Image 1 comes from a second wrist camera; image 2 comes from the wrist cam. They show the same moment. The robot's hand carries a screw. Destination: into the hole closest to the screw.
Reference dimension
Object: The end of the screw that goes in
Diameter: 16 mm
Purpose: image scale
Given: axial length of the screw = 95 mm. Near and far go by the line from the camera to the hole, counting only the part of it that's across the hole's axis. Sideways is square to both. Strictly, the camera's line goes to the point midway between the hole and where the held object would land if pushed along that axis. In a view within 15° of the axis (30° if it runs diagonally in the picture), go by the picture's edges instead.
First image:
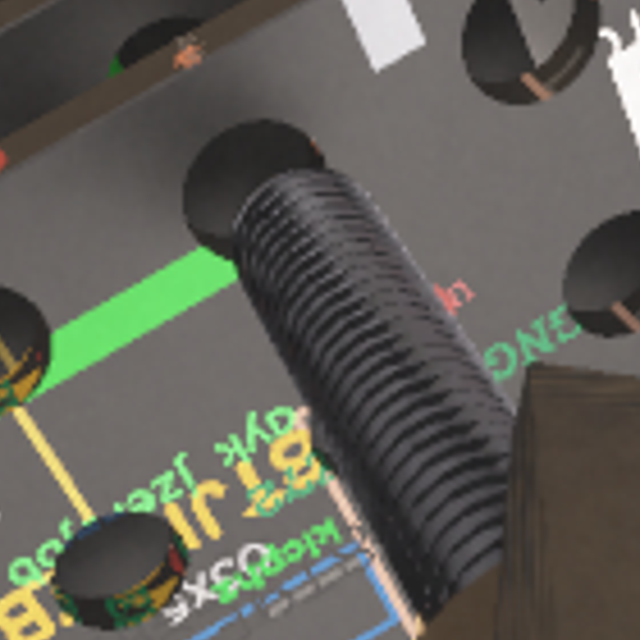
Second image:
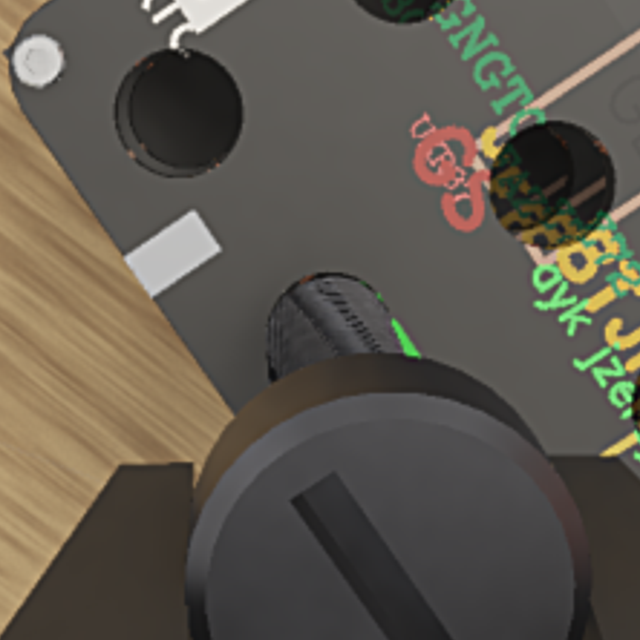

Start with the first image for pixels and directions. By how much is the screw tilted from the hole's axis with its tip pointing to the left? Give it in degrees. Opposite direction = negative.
-3

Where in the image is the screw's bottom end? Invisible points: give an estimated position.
[302, 235]

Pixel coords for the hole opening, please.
[256, 192]

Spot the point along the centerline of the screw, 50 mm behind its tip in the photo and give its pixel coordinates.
[457, 490]

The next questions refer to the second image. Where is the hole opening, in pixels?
[329, 334]

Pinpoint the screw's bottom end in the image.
[329, 339]

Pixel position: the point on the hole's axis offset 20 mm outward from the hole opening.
[337, 356]

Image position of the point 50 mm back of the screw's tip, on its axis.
[354, 442]

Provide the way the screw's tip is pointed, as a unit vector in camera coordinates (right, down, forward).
[-0.02, -0.26, 0.97]

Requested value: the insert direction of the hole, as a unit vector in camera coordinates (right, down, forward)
[-0.01, -0.19, 0.98]

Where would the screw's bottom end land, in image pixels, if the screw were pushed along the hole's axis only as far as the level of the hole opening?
[325, 327]

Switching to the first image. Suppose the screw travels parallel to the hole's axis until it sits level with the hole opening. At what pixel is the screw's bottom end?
[265, 187]

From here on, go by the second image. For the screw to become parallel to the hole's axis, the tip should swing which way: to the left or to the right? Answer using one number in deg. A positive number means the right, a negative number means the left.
0
